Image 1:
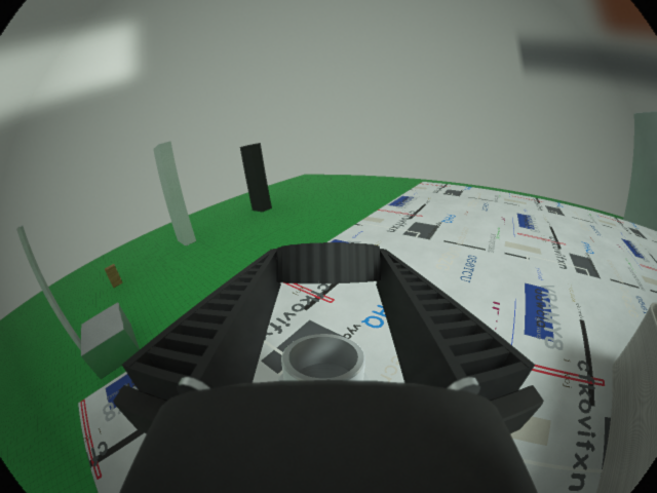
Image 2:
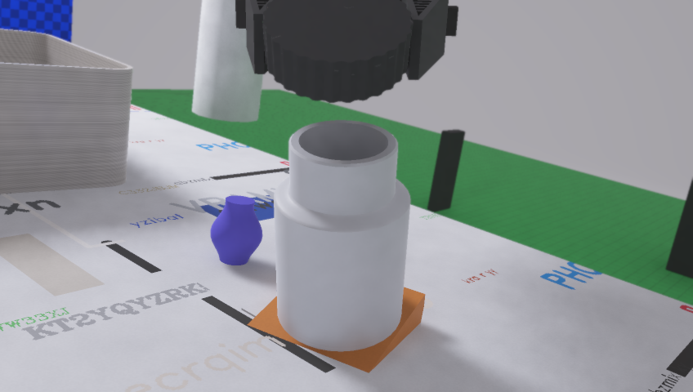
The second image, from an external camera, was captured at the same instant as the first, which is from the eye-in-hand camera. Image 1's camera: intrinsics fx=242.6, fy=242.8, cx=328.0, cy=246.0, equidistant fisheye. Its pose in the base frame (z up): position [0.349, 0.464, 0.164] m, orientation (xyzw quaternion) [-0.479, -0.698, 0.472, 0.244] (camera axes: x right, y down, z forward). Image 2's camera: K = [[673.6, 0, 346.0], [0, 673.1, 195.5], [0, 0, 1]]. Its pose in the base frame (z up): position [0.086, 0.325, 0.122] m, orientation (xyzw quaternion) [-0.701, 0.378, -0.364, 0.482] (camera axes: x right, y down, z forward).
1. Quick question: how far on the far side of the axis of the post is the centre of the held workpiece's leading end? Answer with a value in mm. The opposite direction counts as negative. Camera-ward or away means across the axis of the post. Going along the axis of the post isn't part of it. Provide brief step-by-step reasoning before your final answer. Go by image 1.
Image 1: leading end at [328, 281], post at [323, 355]
Image 2: leading end at [337, 57], post at [343, 140]
Let g be the gap along the axis, d the offset away from image 1's camera, and s the offset to the right in image 1
s ≈ 2.4 mm
In image 1 it looks 31.2 mm out along the axis: 0.79 g + 0.62 d - 0.01 s = 31.2
In image 2 it looks 25.5 mm out along the axis: 0.91 g - 0.41 d + 0.01 s = 25.5
Solving: g = 32.2 mm, d = 9.3 mm
Final answer: 9.3
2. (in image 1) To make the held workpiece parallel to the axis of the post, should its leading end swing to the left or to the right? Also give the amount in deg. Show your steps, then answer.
Leading end at [328, 281]
10 mm back along its center line: [328, 257]
If it were straight, that would be at [328, 258]
The difference has a component of 0.4 px to the left
At about 2.37 px/mm, that's 0.4 / 2.37 = 0.2 mm
Its back end leans asin(0.2 / 10) = 1° that way, so its leading end points to the right
Final answer: 1° left
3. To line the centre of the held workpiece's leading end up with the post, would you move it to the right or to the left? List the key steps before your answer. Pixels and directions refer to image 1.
Leading end at [328, 281], post at [323, 355]
Gap along the axis ≈ 32.3 mm
Pushed straight on, it lands at [328, 343]
Its miss has a component of 5.3 px to the right
Scale that way ≈ 2.17 px/mm
Offset = 5.3 / 2.17 = 2.4 mm
Final answer: Left
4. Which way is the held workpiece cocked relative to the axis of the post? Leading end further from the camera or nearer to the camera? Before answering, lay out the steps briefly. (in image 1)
If it were straight, the held workpiece would be seen about 69° from end-on
It's seen about 88° from end-on
Its back end leans 88 - 69 = 19° further from the camera, so its leading end points nearer to the camera
Final answer: Nearer
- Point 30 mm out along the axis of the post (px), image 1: [322, 294]
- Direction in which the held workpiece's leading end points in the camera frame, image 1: [0.02, 0.99, -0.10]
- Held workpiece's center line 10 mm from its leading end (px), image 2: [337, 29]
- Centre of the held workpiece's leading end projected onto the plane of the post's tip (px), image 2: [335, 152]
